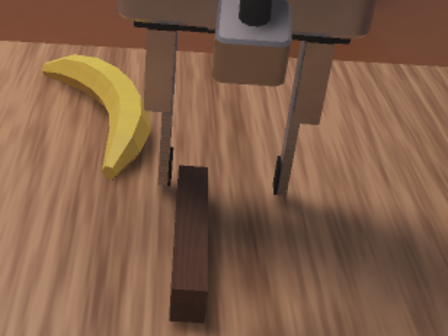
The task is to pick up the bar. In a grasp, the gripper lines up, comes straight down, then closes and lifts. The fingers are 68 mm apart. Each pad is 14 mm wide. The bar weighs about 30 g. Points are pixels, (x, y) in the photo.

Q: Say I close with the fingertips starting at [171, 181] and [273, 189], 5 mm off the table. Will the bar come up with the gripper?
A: No.
